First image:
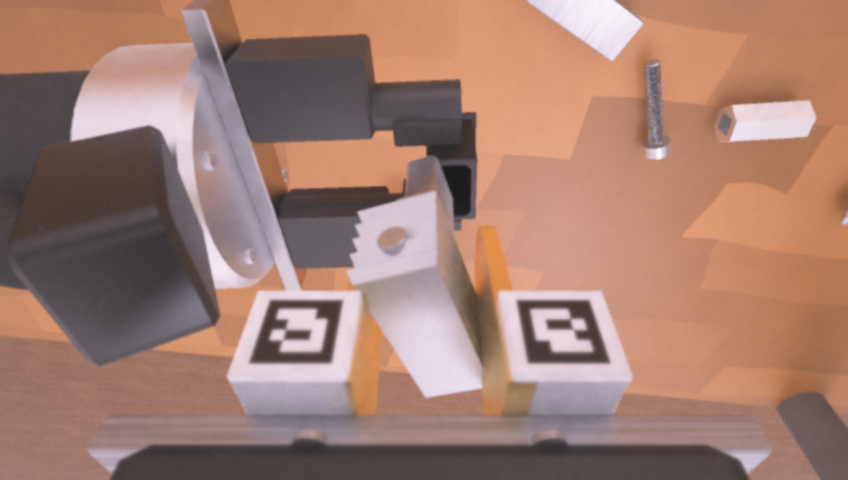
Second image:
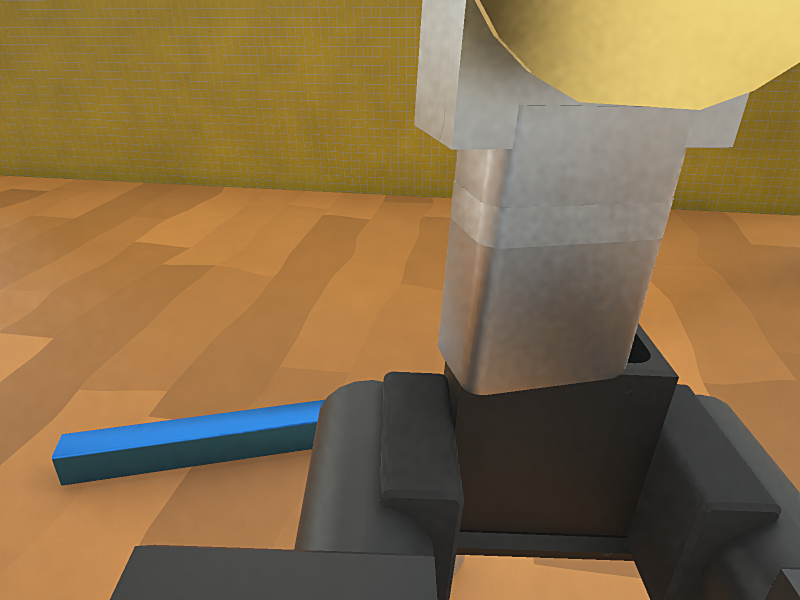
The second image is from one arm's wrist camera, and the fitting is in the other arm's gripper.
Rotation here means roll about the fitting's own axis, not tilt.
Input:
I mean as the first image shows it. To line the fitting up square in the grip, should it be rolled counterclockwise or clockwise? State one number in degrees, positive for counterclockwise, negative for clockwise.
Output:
-18
